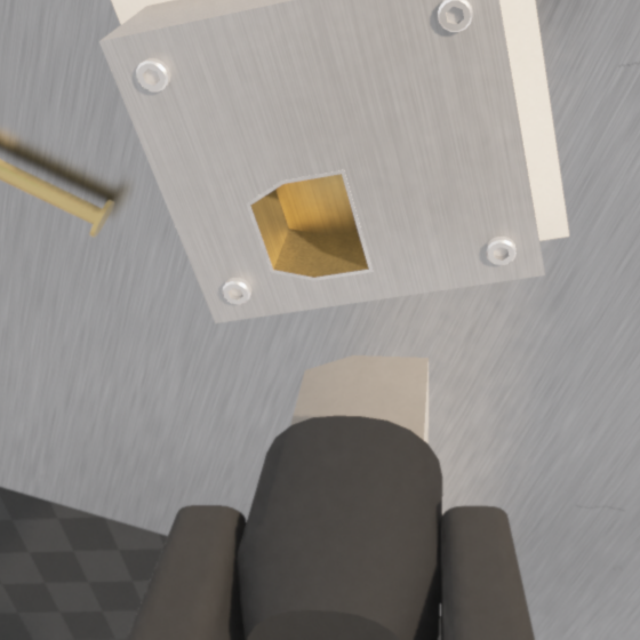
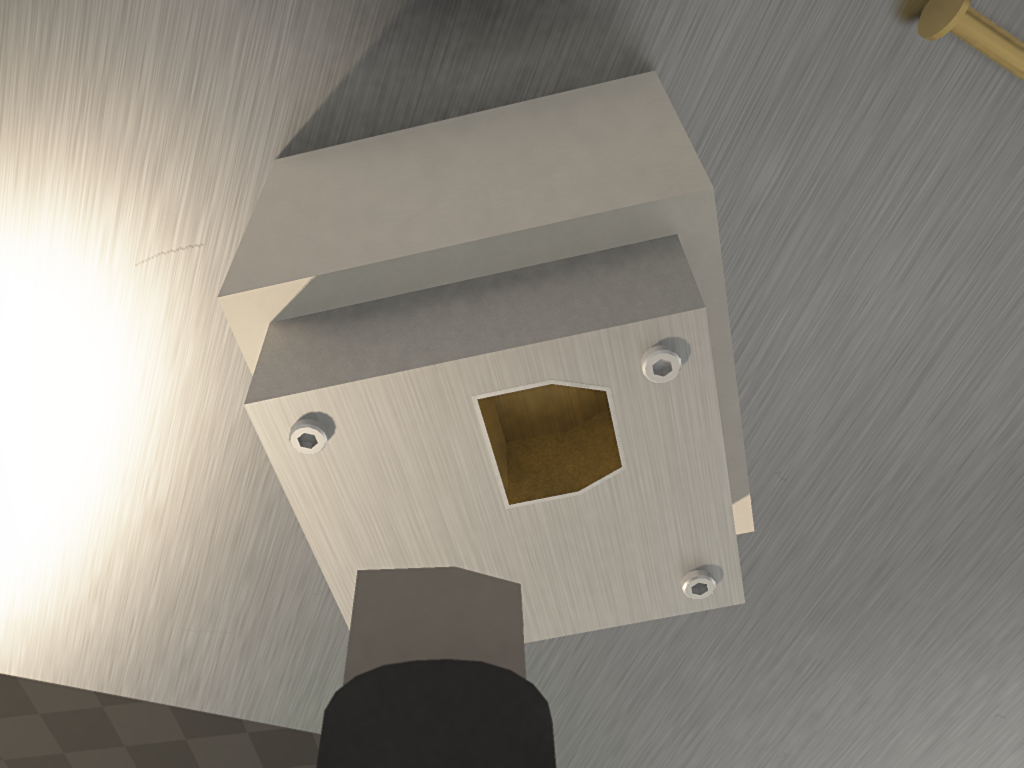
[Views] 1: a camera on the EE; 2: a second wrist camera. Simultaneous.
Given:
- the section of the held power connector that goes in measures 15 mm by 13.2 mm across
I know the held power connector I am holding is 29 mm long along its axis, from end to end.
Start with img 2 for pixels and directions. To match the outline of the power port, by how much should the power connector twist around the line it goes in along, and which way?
Anticlockwise, 11.9°.
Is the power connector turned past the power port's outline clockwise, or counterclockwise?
clockwise
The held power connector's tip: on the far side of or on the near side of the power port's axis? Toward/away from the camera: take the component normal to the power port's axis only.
near side
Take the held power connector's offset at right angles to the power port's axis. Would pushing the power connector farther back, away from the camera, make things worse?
No
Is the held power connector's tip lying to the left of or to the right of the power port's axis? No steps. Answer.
left
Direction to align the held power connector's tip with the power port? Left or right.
right
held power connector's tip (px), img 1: (368, 407)
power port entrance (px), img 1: (308, 230)
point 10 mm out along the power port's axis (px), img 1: (295, 269)
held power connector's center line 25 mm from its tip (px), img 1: (336, 624)
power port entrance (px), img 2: (553, 441)
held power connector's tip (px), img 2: (444, 628)
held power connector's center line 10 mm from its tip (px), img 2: (441, 728)
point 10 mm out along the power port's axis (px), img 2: (560, 500)
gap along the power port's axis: 31 mm
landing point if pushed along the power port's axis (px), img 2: (449, 416)
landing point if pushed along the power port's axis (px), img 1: (390, 256)
